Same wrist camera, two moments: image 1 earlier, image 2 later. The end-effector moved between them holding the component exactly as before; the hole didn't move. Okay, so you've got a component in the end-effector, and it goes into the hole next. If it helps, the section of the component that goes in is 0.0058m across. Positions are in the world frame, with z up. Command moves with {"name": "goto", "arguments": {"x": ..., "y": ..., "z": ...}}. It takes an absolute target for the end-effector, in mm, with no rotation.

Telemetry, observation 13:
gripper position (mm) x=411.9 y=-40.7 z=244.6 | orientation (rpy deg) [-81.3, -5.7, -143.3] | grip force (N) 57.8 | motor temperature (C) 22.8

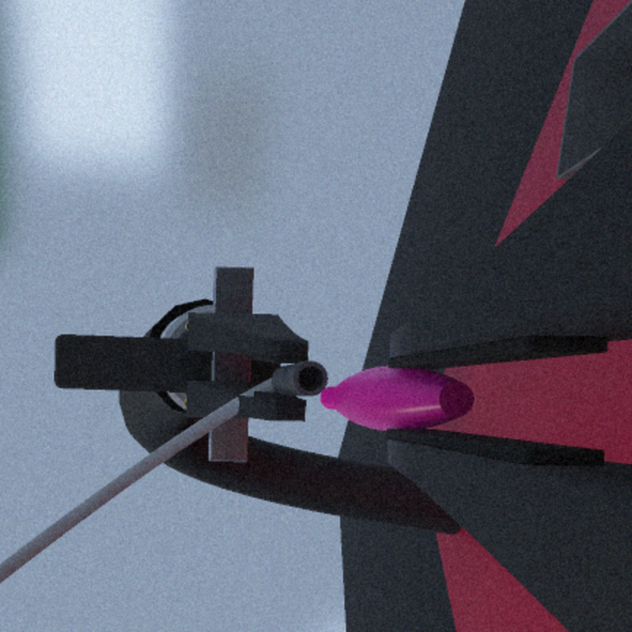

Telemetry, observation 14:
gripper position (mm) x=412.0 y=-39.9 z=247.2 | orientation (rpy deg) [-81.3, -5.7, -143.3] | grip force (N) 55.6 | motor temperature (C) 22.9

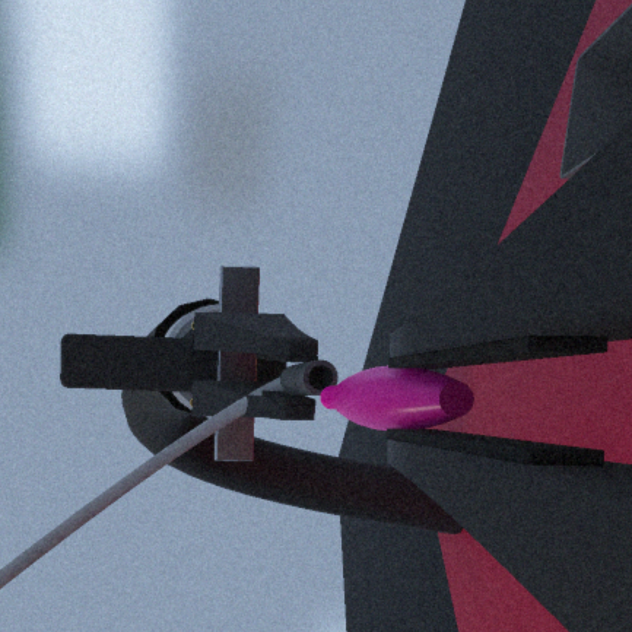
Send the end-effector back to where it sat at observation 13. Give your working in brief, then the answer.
Now at x=412.0 y=-39.9 z=247.2
Move by x=-0.1 y=-0.8 z=-2.6
x: 412.0 - 0.1 = 411.9
y: -39.9 - 0.8 = -40.7
z: 247.2 - 2.6 = 244.6
So: {"name": "goto", "arguments": {"x": 411.9, "y": -40.7, "z": 244.6}}
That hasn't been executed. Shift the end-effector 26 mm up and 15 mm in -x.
{"name": "goto", "arguments": {"x": 397.0, "y": -39.9, "z": 273.2}}
